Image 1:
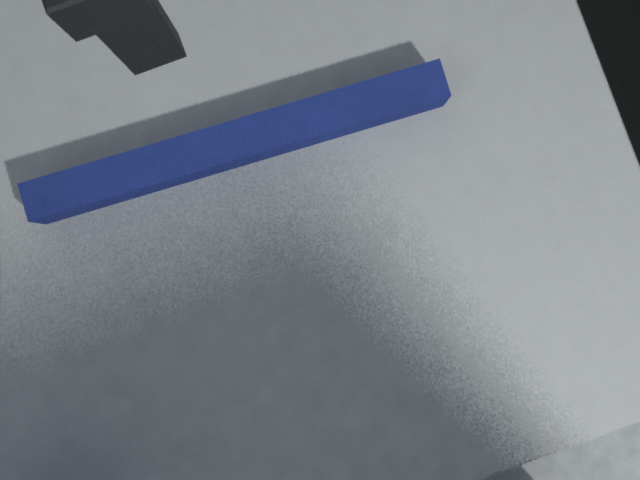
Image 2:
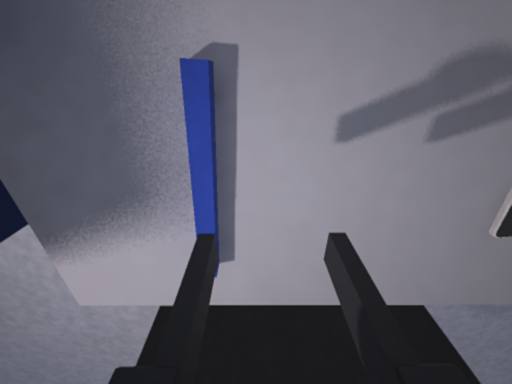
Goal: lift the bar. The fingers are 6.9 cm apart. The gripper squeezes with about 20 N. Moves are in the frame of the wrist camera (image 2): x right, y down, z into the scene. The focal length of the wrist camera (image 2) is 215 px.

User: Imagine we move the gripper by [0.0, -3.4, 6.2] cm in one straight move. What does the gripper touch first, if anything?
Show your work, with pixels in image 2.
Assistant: Path of the gripper's tip: [271, 246] to [266, 192]
Height above the table: 10.9 cm to 3.8 cm
Nothing is in the way.
Answer: Nothing

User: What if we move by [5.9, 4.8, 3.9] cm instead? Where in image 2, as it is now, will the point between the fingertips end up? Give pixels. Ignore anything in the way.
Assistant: [340, 294]

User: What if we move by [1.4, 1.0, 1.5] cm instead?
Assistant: [289, 255]
